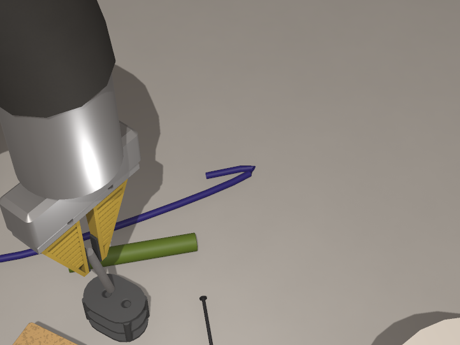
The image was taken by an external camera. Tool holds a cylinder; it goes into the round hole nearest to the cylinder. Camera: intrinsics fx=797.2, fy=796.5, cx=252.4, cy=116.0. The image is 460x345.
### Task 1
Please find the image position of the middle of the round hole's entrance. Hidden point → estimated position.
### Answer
[106, 293]
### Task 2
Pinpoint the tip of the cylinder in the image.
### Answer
[110, 289]
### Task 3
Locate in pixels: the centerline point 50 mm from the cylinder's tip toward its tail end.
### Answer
[92, 258]
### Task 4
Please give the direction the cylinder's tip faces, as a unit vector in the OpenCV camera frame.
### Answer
[0.10, 0.58, 0.81]
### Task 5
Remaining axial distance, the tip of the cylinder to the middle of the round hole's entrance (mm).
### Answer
1.6 mm
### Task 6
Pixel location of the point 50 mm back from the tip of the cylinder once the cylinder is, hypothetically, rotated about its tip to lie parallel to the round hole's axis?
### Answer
[102, 249]
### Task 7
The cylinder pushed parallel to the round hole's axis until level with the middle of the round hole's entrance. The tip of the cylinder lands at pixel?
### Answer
[110, 290]
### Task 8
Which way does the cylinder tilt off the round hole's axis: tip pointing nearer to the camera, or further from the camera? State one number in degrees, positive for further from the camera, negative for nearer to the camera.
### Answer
5
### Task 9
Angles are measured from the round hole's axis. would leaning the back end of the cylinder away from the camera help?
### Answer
yes
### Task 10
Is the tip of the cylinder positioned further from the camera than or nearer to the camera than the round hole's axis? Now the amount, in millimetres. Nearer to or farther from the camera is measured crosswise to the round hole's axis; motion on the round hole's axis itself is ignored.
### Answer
Further, 1.4 mm
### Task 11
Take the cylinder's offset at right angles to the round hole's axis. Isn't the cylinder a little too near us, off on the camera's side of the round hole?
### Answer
No
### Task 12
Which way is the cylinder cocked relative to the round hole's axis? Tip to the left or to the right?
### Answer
Right
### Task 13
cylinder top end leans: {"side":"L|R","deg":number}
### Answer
{"side":"L","deg":9}
